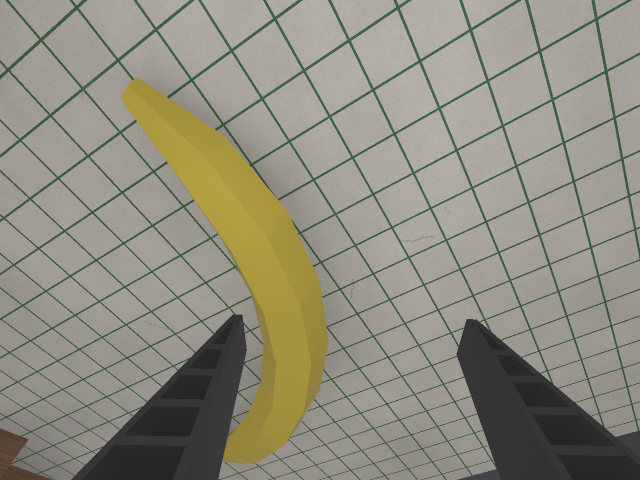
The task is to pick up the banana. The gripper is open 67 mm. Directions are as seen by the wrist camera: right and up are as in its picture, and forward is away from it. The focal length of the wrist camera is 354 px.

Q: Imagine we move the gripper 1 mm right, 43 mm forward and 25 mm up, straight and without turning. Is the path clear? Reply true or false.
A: false

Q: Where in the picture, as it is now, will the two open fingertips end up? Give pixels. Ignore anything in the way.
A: (267, 249) and (423, 252)
